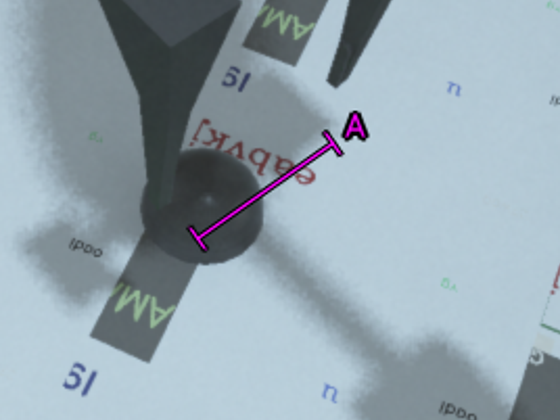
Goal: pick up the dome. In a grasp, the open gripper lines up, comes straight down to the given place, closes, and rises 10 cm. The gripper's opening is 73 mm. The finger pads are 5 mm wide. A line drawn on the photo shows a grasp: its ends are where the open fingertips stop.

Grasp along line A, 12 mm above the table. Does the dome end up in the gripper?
No
